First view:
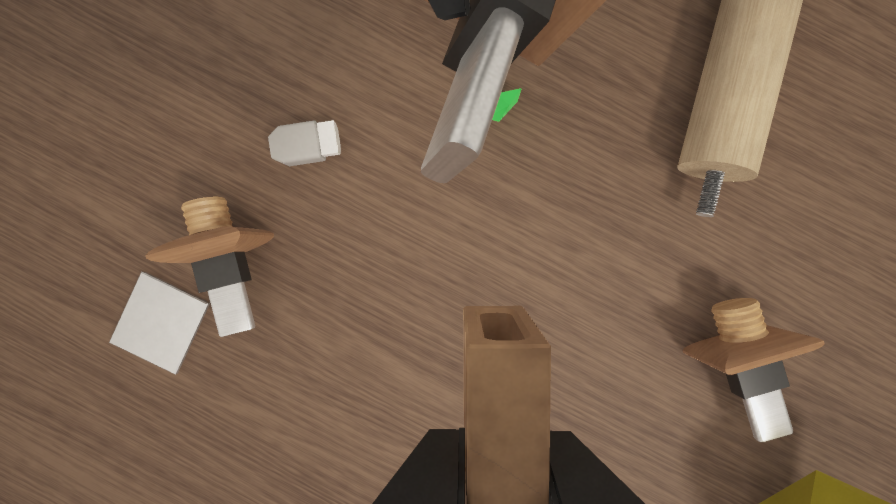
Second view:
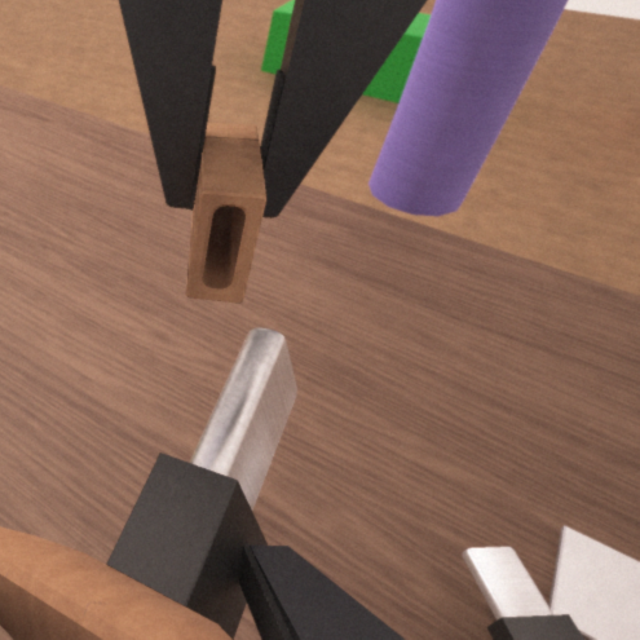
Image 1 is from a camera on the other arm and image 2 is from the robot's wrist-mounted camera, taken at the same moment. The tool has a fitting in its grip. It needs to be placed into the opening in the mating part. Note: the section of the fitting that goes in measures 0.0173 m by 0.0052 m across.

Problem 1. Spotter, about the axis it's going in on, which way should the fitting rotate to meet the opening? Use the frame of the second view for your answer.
Clockwise
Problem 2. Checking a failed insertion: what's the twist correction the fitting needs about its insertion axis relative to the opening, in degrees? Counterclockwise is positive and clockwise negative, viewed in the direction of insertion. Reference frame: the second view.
-18°
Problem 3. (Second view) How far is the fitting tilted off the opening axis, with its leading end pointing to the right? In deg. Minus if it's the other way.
+22
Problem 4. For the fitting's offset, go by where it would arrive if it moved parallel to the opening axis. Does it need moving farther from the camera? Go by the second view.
No.
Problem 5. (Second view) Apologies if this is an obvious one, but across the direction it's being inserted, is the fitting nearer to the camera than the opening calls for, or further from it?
further
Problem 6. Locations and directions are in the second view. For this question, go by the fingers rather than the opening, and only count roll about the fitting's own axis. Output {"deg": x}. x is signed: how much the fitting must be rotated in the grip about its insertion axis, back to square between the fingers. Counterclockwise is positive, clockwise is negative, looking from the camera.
{"deg": -27}
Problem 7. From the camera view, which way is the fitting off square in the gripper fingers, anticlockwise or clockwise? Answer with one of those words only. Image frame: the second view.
anticlockwise
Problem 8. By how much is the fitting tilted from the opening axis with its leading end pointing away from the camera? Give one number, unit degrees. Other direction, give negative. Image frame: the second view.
-16
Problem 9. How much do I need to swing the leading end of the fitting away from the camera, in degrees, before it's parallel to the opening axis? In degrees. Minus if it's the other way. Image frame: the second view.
+16
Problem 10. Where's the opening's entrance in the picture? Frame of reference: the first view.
(500,321)
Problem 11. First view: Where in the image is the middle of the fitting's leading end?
(446,164)
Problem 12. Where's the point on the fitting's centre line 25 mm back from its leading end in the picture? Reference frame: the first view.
(492,34)
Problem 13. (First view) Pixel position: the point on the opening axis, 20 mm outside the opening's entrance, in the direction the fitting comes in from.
(500,189)
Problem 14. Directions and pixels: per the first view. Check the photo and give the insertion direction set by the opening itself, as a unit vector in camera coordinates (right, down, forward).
[0.01, 1.00, 0.10]
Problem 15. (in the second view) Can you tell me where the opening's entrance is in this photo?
(223,251)
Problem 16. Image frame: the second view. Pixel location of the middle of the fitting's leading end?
(274,361)
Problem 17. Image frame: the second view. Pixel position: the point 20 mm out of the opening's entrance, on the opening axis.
(223,321)
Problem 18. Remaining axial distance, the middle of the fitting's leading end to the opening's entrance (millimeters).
24.1 mm
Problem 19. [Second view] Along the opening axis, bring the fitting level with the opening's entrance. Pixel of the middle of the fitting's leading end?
(265,271)
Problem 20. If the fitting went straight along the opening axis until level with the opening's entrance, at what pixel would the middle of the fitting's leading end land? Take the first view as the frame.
(448,316)
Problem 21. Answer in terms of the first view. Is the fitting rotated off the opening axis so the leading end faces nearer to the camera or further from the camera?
nearer
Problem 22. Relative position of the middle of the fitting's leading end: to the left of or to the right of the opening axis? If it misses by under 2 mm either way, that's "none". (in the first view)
left
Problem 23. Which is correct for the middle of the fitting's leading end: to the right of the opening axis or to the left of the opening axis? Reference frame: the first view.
left
